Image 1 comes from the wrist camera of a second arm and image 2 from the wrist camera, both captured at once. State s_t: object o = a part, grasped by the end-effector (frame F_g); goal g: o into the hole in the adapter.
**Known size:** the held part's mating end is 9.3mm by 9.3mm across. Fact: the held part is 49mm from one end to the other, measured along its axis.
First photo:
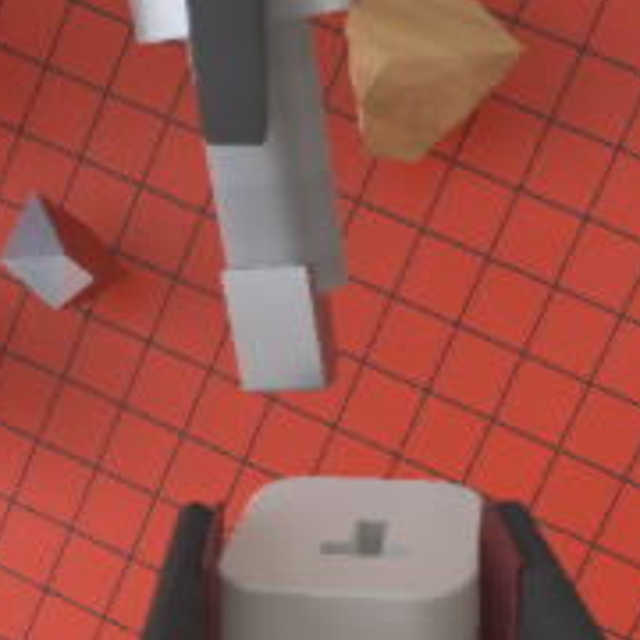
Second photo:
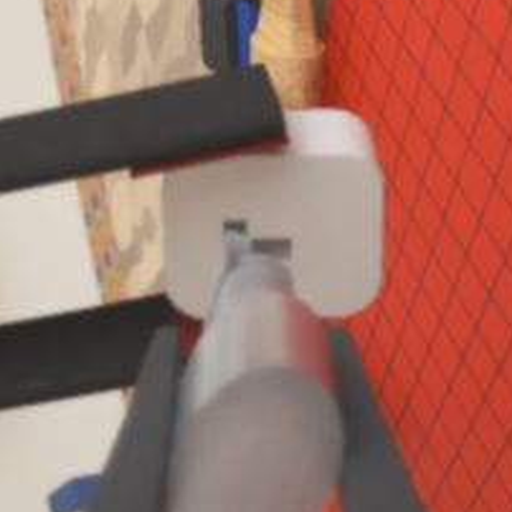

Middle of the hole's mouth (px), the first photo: (368,537)
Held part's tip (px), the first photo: (305,376)
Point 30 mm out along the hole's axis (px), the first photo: (367,253)
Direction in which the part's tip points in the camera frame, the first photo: [0.15, 0.90, 0.40]
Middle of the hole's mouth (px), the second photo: (258,249)
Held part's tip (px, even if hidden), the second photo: (253,272)
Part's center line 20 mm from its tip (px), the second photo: (253,337)
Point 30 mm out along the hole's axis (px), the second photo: (261,366)
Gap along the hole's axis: 17.8 mm
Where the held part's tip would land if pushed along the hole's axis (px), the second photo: (252,210)
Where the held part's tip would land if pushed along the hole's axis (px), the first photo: (309,537)
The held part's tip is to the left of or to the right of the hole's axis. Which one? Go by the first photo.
Left
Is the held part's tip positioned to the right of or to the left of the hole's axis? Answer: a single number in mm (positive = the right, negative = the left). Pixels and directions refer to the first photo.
-6.3
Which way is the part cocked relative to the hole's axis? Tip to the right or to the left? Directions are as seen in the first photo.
Right
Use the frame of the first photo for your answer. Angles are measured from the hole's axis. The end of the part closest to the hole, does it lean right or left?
It leans right.
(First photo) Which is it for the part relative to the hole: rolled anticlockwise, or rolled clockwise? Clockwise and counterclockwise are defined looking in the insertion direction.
Clockwise
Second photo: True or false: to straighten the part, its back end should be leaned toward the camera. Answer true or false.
false
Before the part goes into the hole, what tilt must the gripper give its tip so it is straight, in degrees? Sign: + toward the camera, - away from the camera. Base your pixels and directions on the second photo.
+8°
